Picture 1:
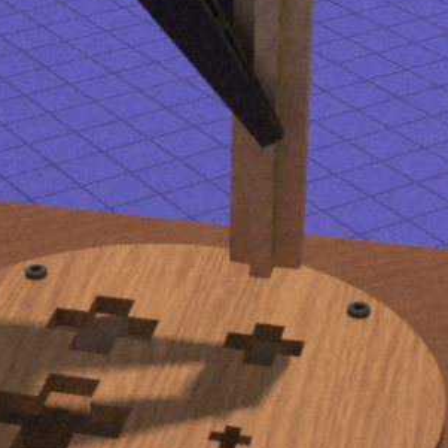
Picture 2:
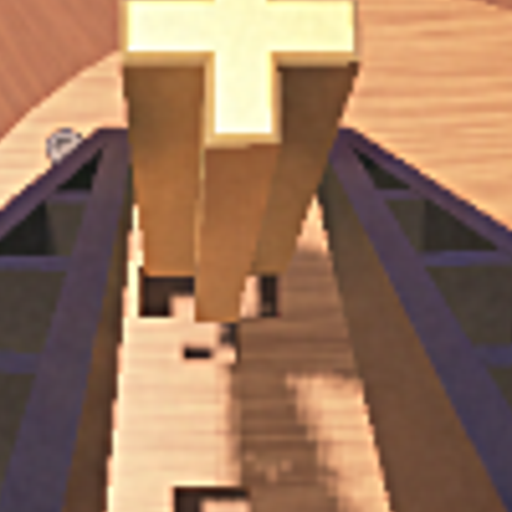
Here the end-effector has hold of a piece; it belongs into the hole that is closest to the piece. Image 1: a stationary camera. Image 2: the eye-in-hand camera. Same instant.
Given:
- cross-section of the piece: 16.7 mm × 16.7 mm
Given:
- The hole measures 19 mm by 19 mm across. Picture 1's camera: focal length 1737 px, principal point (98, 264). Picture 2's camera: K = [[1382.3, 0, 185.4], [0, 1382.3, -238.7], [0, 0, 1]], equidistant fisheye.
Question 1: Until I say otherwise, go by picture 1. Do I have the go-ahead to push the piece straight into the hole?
Yes. It's lined up and straight, so guide it straight in.
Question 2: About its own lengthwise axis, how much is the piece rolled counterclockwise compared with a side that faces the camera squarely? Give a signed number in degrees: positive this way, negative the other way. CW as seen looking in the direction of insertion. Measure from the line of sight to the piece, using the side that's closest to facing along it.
-9.7
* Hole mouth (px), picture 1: (263, 344)
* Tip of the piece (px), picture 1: (266, 262)
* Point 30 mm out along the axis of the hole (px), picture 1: (266, 234)
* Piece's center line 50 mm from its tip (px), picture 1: (271, 62)
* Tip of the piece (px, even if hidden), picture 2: (215, 256)
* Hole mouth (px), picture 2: (209, 291)
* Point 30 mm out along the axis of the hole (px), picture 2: (214, 243)
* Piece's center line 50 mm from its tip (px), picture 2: (229, 134)
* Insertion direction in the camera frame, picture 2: [0.00, 0.54, 0.84]
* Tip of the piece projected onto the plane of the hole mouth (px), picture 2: (211, 291)
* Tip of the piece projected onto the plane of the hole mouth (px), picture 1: (263, 344)
